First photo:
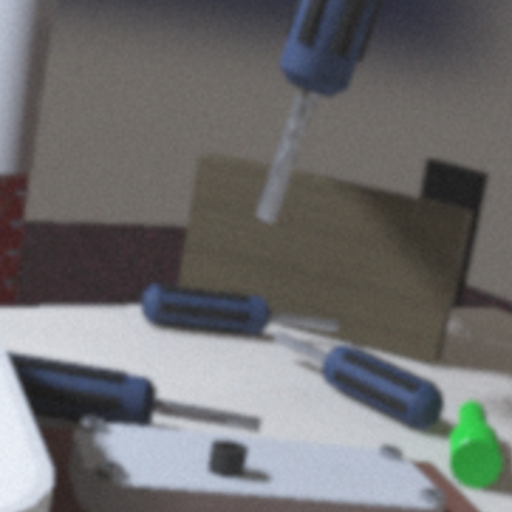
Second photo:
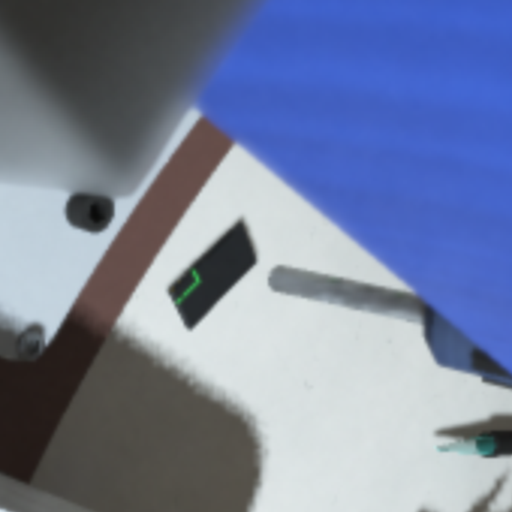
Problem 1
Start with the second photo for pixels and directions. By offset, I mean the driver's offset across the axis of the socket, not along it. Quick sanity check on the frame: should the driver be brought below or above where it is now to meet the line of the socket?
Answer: Above
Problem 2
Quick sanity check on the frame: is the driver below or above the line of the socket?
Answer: Below
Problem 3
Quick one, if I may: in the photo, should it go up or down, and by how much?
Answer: Up, 2.1 mm
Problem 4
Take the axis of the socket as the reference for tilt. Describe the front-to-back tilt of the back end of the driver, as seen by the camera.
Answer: Leaning away from the camera
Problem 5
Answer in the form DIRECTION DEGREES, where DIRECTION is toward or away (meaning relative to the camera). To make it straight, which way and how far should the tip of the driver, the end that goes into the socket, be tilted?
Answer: away 9
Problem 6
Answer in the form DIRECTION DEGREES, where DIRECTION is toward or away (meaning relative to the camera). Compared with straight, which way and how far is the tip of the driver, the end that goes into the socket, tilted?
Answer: toward 9
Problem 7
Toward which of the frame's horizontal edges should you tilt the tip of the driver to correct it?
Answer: Toward the top edge
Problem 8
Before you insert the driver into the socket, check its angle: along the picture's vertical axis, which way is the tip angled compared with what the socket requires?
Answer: Down
